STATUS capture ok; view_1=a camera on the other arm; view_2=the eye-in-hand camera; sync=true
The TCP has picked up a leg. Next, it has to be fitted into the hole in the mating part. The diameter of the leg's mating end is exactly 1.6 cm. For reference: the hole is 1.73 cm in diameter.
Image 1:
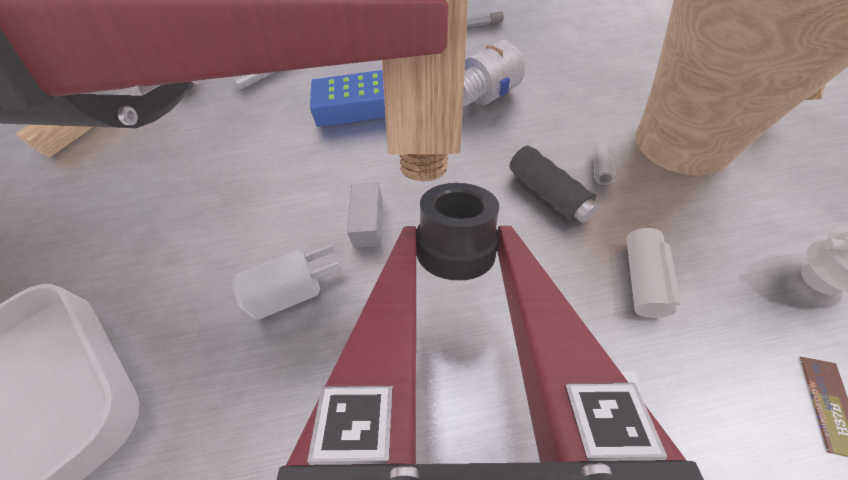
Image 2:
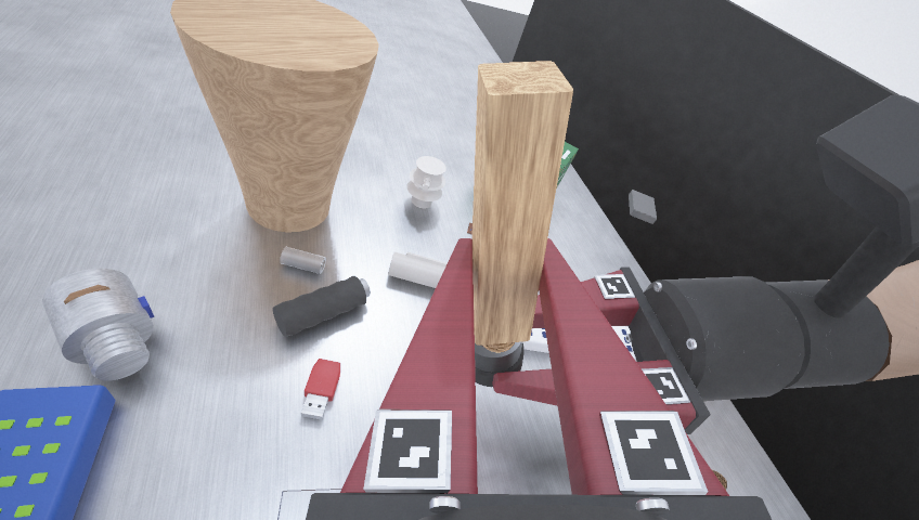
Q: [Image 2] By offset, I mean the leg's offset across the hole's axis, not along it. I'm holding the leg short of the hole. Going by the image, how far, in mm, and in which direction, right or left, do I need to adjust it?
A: 2.1 mm, left

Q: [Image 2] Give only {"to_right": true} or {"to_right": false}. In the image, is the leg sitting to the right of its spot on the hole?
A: {"to_right": true}

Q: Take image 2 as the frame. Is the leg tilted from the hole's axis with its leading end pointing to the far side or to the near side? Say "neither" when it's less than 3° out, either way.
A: neither

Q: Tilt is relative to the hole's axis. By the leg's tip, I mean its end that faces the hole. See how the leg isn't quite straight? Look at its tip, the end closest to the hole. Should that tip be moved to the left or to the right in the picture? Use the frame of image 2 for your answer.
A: Right

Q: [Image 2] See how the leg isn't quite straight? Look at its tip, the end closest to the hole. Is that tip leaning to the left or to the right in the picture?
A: Left

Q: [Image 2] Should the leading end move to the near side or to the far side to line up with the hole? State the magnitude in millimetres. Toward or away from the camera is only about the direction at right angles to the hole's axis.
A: 12.4 mm to the far side

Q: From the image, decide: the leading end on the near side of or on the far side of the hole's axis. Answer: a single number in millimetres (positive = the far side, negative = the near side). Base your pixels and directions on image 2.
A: -12.4
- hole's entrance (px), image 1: (459, 203)
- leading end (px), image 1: (423, 169)
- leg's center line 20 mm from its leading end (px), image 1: (423, 110)
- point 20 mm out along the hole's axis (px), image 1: (463, 150)
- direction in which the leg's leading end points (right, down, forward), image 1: [0.01, 0.76, 0.65]
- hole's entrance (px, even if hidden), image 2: (492, 331)
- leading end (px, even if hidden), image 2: (497, 337)
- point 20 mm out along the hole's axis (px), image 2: (493, 303)
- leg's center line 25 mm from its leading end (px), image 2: (500, 298)
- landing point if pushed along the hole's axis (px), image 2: (496, 354)
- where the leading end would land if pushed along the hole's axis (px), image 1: (423, 202)

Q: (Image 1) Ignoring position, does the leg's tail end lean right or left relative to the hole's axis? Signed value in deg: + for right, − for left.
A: 0
